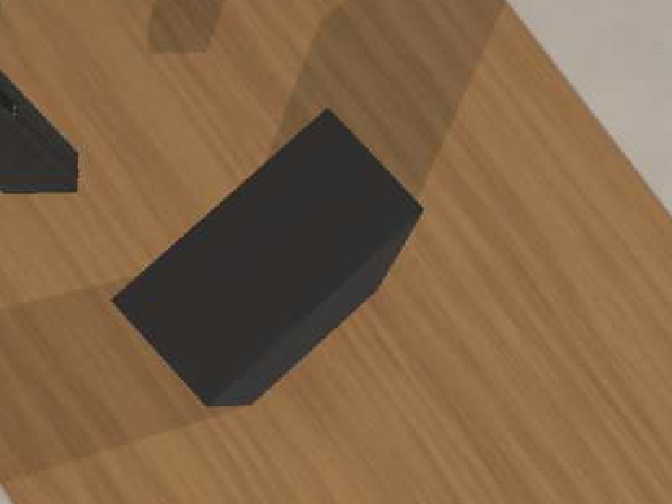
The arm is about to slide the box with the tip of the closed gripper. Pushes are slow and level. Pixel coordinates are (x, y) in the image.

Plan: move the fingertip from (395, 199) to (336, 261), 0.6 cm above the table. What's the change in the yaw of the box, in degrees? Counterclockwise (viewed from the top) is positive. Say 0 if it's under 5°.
0
